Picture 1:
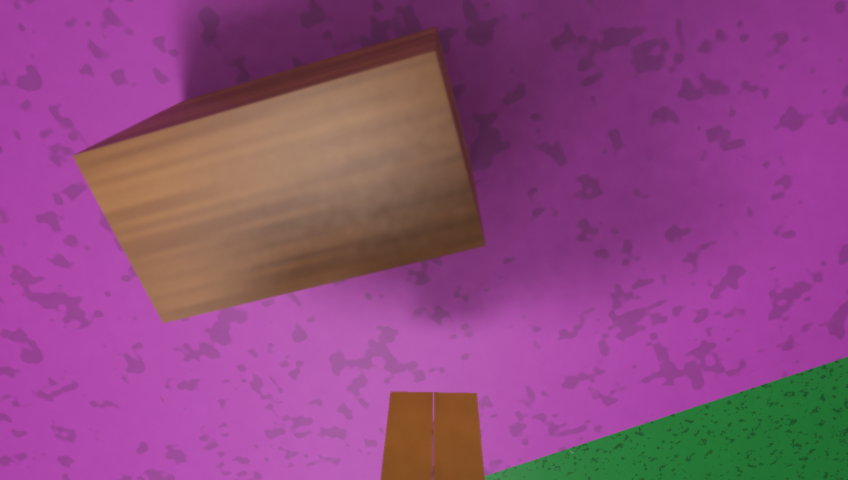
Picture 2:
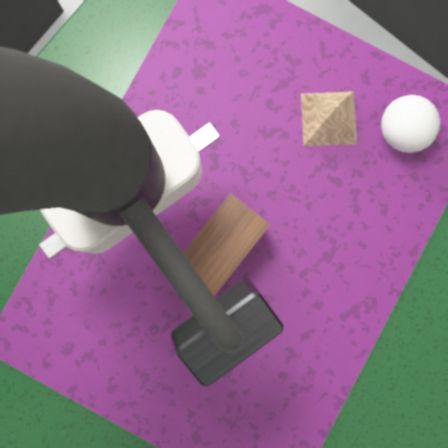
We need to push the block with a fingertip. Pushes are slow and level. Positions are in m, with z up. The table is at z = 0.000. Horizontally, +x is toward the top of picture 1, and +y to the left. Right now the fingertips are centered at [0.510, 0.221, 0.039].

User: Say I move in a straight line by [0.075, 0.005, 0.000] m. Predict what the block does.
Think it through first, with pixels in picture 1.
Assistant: The push goes from [433, 424] to [409, 105].
In picture 1, it goes mostly up.
The center of mass is at [311, 162]. Projected to the push's height, it's at [296, 184].
The push's line passes right of the center of mass.
Pushing up, right of the center of mass, turns it counterclockwise.
Answer: It slides, and turns counterclockwise by about 50° (seen from above).
